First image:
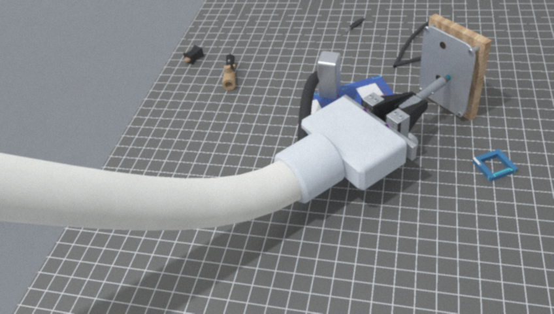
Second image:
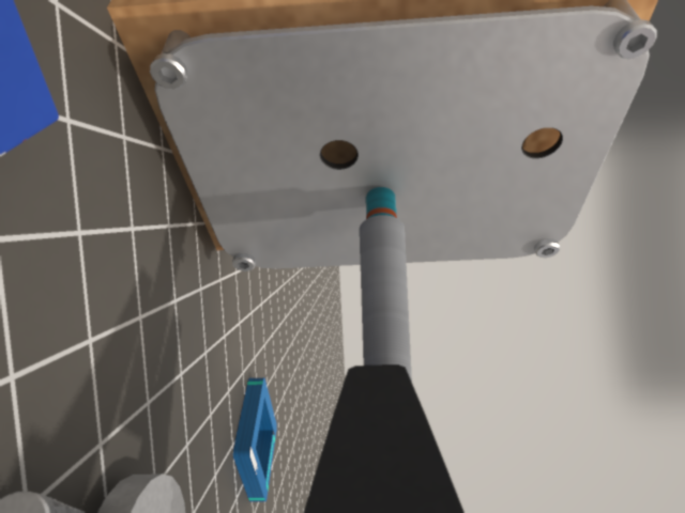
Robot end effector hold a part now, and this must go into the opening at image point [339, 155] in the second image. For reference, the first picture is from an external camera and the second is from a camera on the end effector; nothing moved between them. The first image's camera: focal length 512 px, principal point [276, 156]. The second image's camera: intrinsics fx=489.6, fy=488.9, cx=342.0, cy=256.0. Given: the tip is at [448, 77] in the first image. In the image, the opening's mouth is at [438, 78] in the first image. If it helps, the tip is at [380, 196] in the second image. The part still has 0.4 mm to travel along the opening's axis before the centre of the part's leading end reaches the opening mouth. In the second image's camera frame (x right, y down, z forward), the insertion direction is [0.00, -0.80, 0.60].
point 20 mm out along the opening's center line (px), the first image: [426, 85]
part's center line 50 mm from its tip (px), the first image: [419, 98]
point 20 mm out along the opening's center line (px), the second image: [338, 220]
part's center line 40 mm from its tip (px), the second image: [386, 344]
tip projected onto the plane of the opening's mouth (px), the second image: [380, 195]
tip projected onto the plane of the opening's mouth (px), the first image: [448, 77]
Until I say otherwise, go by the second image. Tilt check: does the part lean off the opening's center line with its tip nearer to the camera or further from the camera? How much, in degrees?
nearer, 4°
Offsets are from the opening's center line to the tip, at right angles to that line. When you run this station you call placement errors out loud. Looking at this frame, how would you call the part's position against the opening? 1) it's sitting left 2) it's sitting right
2
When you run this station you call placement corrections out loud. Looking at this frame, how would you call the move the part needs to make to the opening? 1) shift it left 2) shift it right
1
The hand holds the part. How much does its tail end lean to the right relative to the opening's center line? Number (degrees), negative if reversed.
-1
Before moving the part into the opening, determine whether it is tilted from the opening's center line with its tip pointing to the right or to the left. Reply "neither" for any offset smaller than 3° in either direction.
neither
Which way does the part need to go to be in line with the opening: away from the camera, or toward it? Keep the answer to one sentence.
It needs to go toward the camera.
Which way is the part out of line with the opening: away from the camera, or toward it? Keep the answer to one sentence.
It is out of line away from the camera.
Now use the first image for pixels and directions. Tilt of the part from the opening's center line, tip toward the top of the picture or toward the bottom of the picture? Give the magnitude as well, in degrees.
up, 4°
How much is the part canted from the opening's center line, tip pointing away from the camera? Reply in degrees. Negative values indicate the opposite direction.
1
